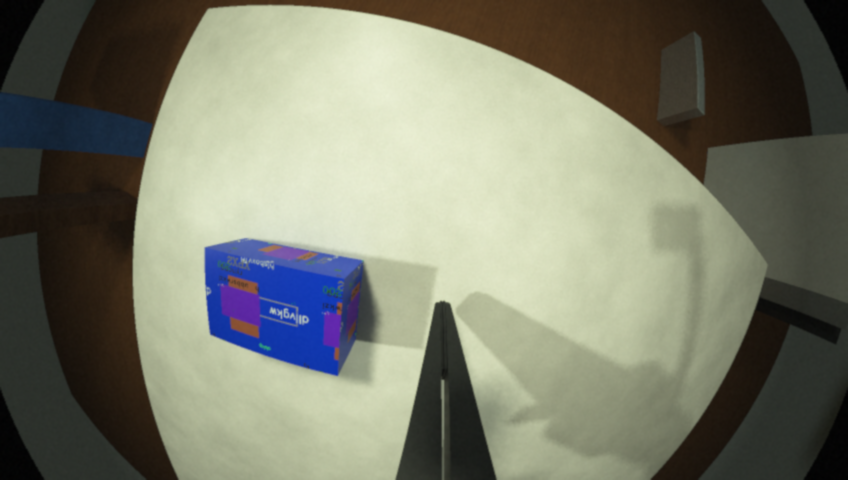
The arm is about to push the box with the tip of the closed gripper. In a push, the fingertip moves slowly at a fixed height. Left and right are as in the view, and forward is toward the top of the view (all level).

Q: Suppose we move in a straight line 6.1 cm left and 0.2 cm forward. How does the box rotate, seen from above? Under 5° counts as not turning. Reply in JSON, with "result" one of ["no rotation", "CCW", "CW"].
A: {"result": "no rotation"}
